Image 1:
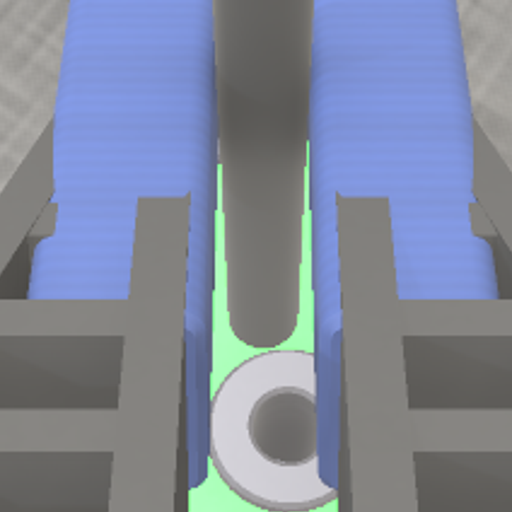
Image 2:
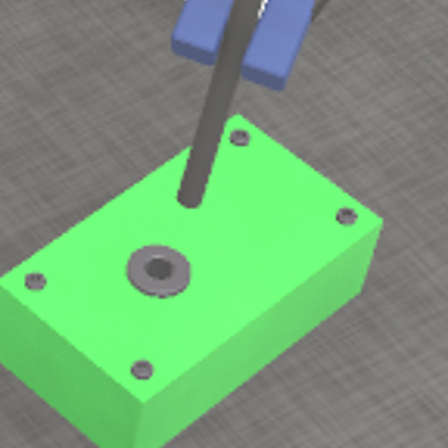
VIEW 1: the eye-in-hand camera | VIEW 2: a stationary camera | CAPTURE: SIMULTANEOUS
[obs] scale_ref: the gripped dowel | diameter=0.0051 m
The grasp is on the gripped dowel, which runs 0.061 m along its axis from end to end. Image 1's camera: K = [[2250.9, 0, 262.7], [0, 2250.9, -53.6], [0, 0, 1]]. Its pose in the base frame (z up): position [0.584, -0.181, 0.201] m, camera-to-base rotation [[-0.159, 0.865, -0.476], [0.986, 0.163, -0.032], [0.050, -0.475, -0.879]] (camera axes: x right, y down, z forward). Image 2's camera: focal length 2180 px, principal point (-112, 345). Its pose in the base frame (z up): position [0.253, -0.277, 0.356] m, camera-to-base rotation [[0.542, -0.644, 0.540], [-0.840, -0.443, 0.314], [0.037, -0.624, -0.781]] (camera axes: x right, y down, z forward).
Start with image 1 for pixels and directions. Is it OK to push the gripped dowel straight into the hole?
No. Swing the gripped dowel's top 2.4° right and 2.9° to the far side, pivoting on its leading end. Move the gripped dowel 3.4 mm right and 0.7 mm to the near side. Then slide it straight in.
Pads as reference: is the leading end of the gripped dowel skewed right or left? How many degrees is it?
0.0°
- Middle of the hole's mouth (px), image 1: (288, 426)
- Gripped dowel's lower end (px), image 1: (263, 314)
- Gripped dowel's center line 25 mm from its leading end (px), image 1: (263, 196)
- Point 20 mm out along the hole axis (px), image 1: (305, 346)
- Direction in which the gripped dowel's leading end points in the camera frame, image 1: [0.00, 0.44, 0.90]
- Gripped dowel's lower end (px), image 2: (189, 199)
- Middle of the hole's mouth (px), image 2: (159, 267)
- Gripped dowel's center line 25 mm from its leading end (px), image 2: (217, 105)
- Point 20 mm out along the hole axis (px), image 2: (173, 200)
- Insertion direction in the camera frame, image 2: [-0.04, 0.62, 0.78]
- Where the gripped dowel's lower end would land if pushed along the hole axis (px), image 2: (172, 277)
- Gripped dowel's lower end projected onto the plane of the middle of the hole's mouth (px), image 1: (248, 409)
